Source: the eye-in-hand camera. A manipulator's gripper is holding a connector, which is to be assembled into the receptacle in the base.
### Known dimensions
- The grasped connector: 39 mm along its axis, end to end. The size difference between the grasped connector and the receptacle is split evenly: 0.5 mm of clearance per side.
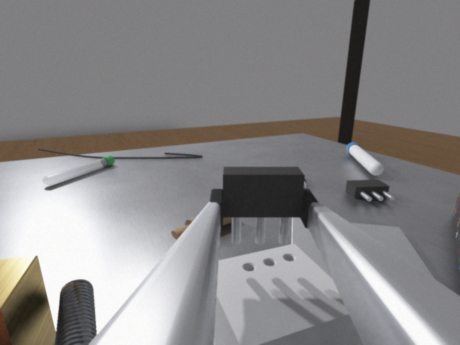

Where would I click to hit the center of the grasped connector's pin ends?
(259, 242)
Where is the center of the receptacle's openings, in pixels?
(269, 262)
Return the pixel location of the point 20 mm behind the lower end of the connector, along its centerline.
(261, 206)
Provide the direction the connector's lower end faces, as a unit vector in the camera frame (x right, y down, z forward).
[0.00, 0.95, 0.31]
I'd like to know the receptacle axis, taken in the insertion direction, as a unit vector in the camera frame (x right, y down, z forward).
[0.00, 0.95, 0.31]
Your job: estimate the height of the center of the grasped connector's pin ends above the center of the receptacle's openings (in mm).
13.4
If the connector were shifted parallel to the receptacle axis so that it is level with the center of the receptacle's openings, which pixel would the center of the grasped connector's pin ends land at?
(258, 264)
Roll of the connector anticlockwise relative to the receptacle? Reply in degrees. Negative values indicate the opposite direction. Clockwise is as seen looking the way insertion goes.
-21
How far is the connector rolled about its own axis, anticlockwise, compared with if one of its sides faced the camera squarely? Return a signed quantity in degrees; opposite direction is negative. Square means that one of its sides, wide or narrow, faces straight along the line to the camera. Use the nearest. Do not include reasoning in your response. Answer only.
7
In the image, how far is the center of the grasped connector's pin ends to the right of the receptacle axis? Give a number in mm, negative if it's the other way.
-5.6
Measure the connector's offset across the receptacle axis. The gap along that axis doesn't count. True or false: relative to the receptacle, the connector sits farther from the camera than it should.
False
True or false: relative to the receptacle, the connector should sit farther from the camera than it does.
True
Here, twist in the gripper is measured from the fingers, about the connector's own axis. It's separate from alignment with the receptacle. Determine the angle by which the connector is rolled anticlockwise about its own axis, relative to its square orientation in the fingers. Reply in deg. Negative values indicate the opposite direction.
0
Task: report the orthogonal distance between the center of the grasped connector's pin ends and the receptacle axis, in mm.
6.2
